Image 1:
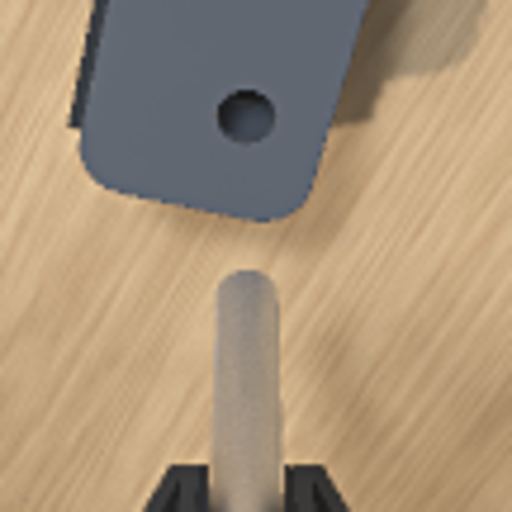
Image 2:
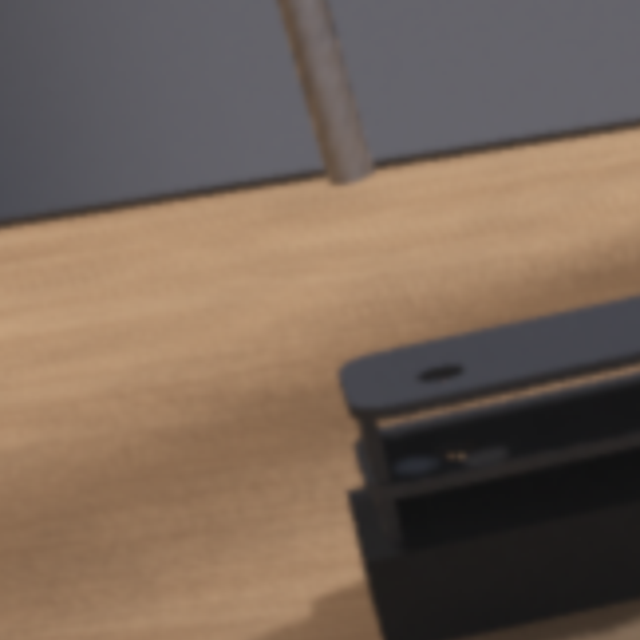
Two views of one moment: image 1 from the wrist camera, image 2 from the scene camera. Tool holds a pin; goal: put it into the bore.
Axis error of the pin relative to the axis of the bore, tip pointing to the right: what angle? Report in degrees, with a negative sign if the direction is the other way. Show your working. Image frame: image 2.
Tip at (351, 177)
30 mm back along its center line: (308, 22)
If it were straight, that would be at (318, 19)
The difference has a component of 10.8 px to the left
At about 5.37 px/mm, that's 10.8 / 5.37 = 2.0 mm
Its tail end leans asin(2.0 / 30) = 4° that way, so its tip points to the right
Answer: 4
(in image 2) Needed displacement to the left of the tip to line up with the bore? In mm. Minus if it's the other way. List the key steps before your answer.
Tip at (351, 177), bore at (440, 373)
Gap along the axis ≈ 41.9 mm
Pushed straight in, it lands at (395, 387)
Its miss has a component of 46.7 px to the left
Scale that way ≈ 5.06 px/mm
Offset = 46.7 / 5.06 = 9.2 mm
Answer: -9.2
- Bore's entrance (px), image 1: (246, 117)
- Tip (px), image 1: (247, 295)
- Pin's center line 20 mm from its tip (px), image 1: (246, 380)
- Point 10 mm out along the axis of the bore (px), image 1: (246, 142)
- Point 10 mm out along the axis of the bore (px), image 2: (430, 325)
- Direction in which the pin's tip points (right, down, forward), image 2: [0.24, 0.87, 0.44]
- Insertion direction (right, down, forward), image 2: [0.17, 0.89, 0.42]
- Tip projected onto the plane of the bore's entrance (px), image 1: (248, 168)
